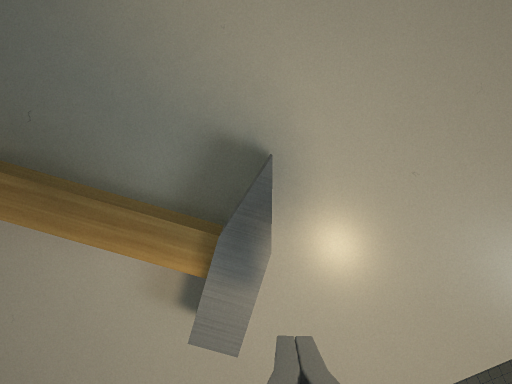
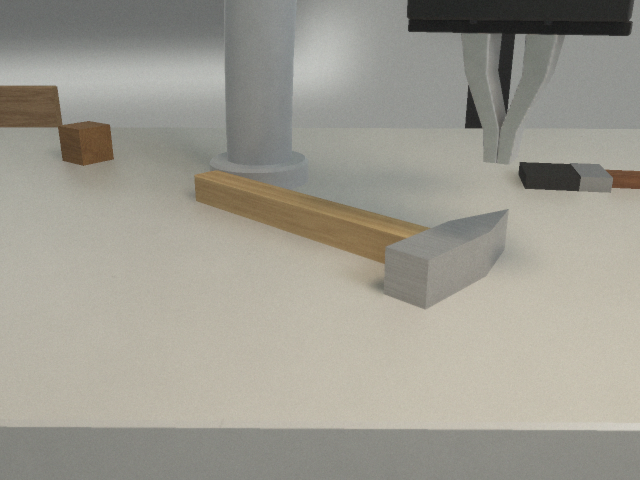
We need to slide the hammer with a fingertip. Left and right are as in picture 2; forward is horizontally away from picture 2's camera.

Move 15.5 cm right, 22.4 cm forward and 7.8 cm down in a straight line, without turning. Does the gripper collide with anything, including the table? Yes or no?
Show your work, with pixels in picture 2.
Path of the gripper's tip: [500, 159] to [600, 188]
Height above the table: 7.6 cm to -0.2 cm
After 24.9 cm, a finger hits the paintbrush at [586, 176].
Answer: Yes
